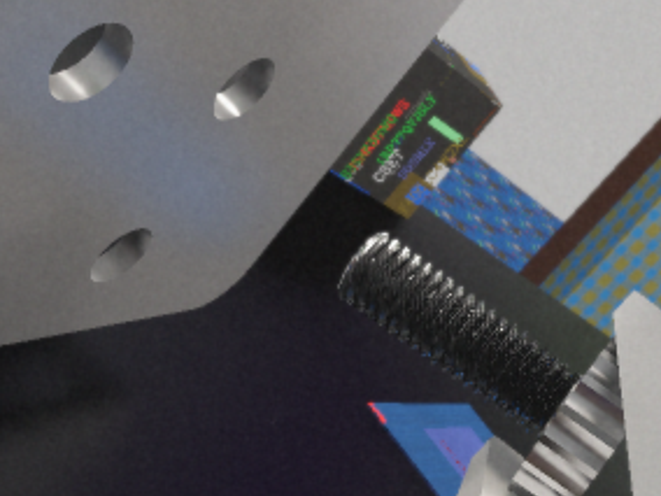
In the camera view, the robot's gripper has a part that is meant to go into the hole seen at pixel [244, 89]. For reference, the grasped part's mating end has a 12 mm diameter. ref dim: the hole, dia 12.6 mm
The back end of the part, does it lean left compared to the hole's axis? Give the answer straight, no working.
No

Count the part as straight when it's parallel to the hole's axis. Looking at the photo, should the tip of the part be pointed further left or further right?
It should be pointed further right.

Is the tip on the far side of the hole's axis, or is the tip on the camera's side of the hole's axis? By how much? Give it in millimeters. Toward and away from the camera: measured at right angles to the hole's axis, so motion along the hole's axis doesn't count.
14.8 mm to the camera's side

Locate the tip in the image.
[361, 264]

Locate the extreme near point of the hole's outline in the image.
[232, 75]

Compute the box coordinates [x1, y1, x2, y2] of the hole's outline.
[213, 58, 275, 119]

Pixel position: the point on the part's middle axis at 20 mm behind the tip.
[473, 344]

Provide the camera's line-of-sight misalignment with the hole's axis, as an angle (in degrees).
66

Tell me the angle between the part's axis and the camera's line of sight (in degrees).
75

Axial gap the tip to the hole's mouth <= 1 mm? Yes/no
No

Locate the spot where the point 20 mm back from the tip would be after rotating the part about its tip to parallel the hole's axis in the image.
[458, 362]

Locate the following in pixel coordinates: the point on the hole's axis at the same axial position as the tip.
[406, 253]

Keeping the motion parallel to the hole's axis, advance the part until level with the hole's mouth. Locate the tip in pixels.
[183, 84]
